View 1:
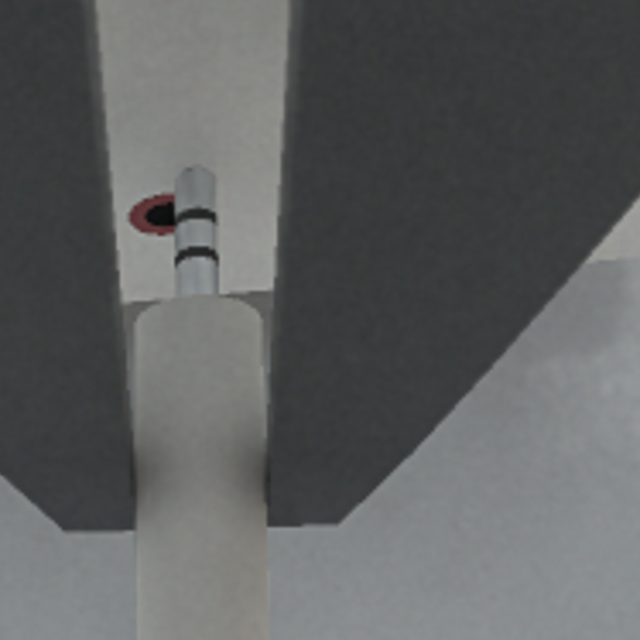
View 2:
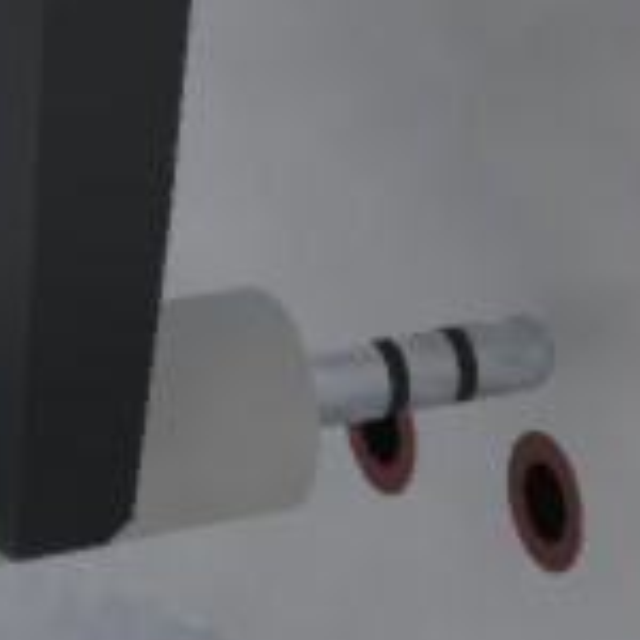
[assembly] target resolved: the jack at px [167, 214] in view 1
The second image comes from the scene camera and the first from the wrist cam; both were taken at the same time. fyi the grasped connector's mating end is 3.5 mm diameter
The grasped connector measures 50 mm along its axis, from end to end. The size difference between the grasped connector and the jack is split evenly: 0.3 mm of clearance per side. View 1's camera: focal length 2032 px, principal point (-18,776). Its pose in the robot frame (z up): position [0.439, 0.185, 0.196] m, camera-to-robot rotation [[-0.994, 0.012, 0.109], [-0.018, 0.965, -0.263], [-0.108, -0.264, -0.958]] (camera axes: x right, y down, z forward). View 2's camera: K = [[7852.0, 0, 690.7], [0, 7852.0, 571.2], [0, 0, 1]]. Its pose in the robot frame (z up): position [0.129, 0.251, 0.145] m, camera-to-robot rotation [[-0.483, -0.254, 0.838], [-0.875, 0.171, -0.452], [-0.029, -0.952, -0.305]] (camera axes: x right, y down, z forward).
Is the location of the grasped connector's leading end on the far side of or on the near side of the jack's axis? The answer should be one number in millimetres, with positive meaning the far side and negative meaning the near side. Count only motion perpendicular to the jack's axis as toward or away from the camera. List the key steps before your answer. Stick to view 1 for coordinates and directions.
View 1: tip at (195,174), jack at (167,214)
View 2: tip at (540,349), jack at (545,501)
Let g be the gap along the axis, d the offset away from view 1's camera, and s the offset to the right in view 1
s ≈ 2.6 mm
In view 1 it looks -3.0 mm out along the axis: 0.86 g + 0.51 d = -3.0
In view 2 it looks -6.9 mm across the axis (down is positive): 0.95 d + 0.32 s = -6.9
Solving: g = 1.3 mm, d = -8.1 mm
Final answer: -8.1
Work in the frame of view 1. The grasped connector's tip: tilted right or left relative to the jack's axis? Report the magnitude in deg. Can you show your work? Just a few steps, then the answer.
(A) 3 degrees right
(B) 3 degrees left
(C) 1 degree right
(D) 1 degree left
Tip at (195,174)
30 mm back along its center line: (200,507)
If it were straight, that would be at (220,506)
The difference has a component of 20.0 px left
At about 12.63 px/mm, that's 20.0 / 12.63 = 1.6 mm
Its tail end leans asin(1.6 / 30) = 3° that way, so its tip points right
Final answer: A
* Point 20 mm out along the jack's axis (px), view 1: (182,422)
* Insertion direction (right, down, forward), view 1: [-0.04, -0.96, 0.27]
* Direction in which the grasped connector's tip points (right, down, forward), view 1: [0.01, -0.96, 0.26]
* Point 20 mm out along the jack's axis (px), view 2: (169,581)
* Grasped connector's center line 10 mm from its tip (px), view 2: (347,384)
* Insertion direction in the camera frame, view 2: [0.85, -0.19, 0.50]
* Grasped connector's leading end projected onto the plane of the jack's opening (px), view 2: (566,344)
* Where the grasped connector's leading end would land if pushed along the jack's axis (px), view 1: (194,159)
